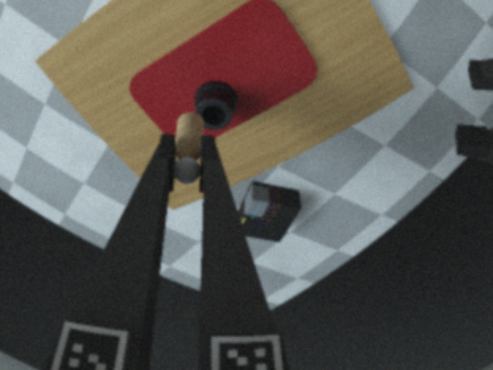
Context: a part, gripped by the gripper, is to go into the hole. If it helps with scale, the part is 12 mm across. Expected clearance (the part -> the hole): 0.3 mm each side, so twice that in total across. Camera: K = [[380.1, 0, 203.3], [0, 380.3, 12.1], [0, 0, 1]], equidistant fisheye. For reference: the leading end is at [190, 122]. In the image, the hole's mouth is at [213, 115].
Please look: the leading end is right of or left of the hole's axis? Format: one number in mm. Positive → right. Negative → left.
-10.3
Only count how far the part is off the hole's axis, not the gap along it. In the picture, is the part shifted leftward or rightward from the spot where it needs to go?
It's shifted leftward.
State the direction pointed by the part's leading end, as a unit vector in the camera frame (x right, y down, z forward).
[0.02, -0.32, 0.95]
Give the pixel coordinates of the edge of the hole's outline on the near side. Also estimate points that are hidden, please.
[215, 105]
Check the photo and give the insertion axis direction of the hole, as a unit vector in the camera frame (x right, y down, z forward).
[0.11, -0.31, 0.94]
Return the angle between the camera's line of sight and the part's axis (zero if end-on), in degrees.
35 degrees
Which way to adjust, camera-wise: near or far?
Far.
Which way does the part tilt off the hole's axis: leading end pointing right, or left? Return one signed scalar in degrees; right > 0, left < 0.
-5
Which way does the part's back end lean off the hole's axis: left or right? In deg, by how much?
Right, 5 degrees
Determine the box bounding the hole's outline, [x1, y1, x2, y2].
[201, 105, 225, 125]
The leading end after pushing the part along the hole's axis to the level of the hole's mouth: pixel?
[196, 100]
